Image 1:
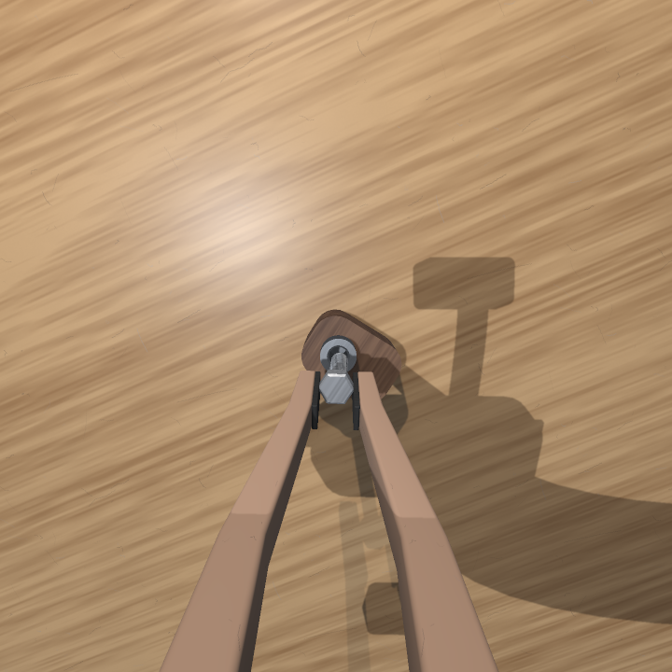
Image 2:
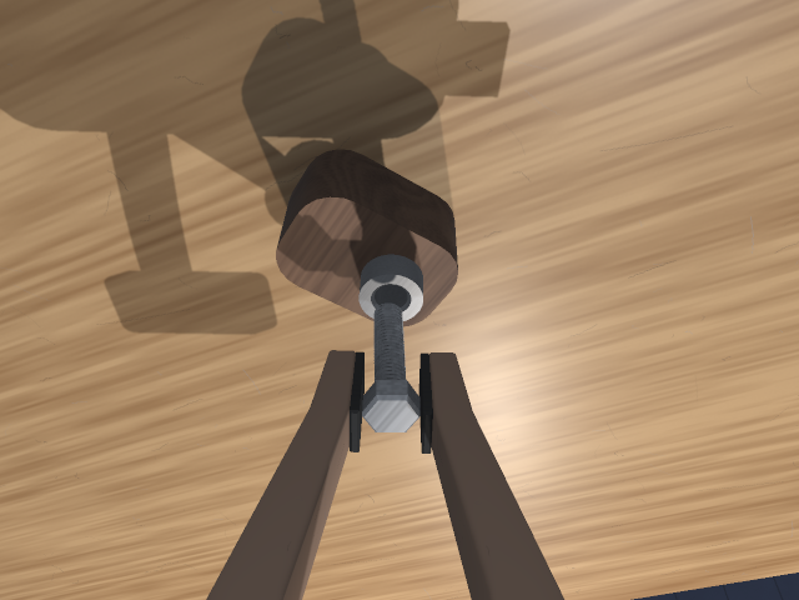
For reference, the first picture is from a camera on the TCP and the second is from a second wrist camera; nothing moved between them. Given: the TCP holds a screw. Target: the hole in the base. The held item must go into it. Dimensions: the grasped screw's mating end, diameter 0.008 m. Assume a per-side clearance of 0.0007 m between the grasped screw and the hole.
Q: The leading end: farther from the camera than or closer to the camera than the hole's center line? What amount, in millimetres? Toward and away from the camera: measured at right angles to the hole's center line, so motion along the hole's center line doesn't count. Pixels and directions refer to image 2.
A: 0.2 mm closer
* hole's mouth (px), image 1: [338, 356]
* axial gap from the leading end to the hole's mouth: 6.1 mm
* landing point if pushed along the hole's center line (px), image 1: [339, 357]
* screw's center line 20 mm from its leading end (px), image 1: [337, 374]

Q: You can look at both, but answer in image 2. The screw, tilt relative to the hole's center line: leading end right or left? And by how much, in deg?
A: 3° left

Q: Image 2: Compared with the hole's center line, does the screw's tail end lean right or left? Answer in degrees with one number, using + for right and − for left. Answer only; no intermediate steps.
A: 3
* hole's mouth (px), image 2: [391, 299]
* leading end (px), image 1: [339, 360]
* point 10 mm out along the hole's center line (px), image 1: [338, 361]
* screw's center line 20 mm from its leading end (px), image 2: [389, 363]
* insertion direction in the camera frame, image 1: [-0.01, -0.19, 0.98]

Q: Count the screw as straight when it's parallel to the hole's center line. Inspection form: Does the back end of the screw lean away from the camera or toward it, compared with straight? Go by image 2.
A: The back end leans 3° toward the camera.

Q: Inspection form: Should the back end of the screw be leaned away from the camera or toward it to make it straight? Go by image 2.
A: The back end should be leaned 3° away from the camera.
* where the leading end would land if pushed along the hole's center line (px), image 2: [388, 298]
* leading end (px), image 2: [388, 313]

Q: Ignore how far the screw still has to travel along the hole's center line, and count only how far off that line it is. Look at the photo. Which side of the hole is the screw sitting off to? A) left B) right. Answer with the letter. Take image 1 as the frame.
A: B

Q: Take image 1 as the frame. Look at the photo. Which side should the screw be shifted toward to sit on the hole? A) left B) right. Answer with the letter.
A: A

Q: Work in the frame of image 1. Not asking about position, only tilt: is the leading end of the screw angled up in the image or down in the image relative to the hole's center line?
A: up
